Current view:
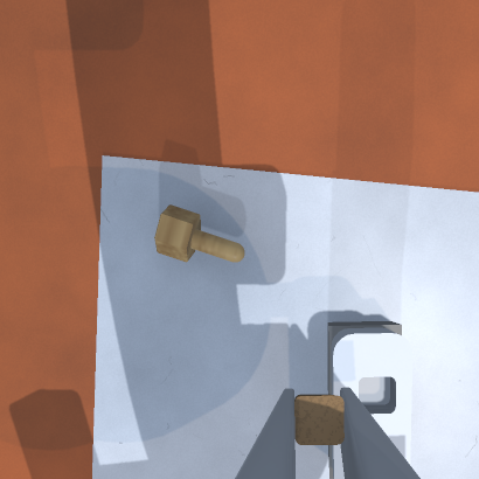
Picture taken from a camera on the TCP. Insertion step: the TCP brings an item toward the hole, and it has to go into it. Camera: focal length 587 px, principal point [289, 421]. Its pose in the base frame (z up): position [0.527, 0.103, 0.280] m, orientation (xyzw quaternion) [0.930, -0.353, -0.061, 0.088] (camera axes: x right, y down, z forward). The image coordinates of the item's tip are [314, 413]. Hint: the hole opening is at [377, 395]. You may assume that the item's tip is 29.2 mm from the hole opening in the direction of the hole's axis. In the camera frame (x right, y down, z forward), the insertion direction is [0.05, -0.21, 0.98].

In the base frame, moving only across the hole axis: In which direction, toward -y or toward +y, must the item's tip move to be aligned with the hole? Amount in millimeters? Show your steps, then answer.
Move to the right ≈ 21.9 mm, along [0.74, -0.67, 0.00]
Move toward the bottom of the picture ≈ -1.0 mm, along [-0.67, -0.74, 0.00]
y: 21.9 × -0.67 + -1.0 × -0.74 = -13.9 mm
Answer: 13.9 mm -y
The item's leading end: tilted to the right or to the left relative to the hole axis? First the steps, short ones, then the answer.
Leading end at [314, 413]
30 mm back along its center line: [317, 418]
If it were straight, that would be at [312, 436]
The difference has a component of 4.9 px to the right
At about 3.91 px/mm, that's 4.9 / 3.91 = 1.3 mm
Its tail end leans asin(1.3 / 30) = 2° that way, so its leading end points to the left
Answer: left
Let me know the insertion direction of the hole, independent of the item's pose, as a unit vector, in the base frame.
[0.00, 0.00, -1.00]
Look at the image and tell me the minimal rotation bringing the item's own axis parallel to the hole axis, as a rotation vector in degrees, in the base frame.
[5, -8, 0]
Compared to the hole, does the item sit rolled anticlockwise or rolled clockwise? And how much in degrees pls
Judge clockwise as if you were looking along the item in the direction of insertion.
0°
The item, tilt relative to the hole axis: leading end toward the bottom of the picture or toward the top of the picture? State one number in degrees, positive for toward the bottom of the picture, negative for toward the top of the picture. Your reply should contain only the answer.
9
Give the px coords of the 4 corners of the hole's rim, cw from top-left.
[358, 377], [396, 376], [395, 413], [358, 414]
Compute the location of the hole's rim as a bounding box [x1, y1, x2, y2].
[358, 376, 396, 414]
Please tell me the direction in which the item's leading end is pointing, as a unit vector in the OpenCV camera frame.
[0.01, -0.06, 1.00]
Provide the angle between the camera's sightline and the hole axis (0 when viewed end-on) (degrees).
11
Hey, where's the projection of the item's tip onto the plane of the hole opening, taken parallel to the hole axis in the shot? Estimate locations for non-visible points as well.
[314, 397]
